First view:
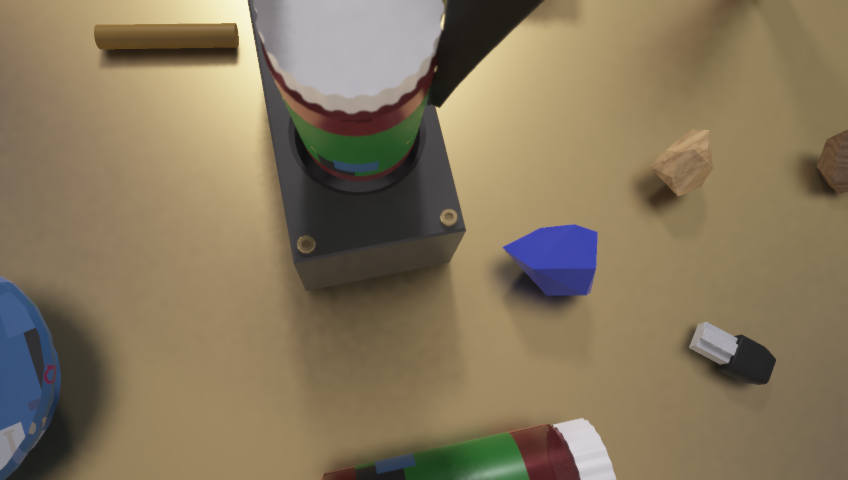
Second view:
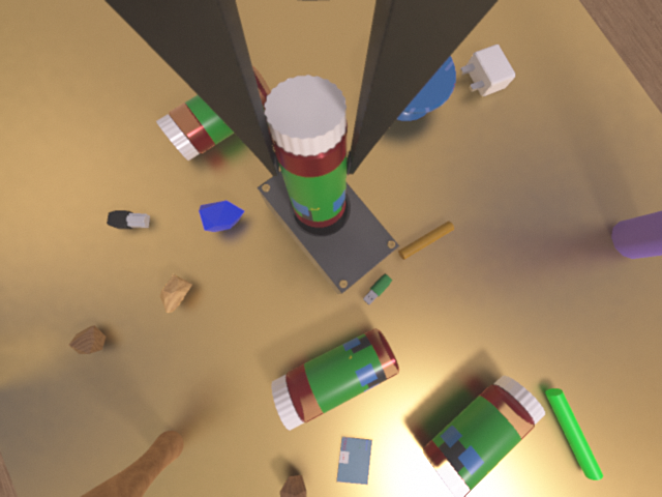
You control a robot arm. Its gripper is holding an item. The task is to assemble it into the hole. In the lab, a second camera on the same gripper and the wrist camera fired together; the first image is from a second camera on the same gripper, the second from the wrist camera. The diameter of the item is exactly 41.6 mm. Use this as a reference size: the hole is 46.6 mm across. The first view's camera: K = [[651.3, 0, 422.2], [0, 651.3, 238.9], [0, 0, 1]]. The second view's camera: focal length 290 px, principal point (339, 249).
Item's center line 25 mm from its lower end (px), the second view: (317, 188)
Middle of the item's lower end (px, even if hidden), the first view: (359, 125)
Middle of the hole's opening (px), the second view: (320, 206)
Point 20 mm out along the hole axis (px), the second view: (320, 198)
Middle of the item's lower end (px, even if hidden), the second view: (319, 204)
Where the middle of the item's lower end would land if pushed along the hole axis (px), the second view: (319, 206)
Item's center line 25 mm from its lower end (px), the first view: (357, 105)

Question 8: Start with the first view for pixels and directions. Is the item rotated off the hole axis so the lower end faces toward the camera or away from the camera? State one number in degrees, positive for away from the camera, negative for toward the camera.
11

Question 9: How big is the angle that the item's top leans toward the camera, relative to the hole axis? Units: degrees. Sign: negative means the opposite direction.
11
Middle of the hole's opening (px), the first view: (357, 130)
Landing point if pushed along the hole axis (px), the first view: (359, 131)

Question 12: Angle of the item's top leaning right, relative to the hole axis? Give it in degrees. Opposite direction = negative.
-1

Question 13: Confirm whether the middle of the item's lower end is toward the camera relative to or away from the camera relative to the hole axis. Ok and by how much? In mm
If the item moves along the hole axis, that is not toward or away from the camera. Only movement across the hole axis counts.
0 mm
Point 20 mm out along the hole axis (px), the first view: (357, 105)
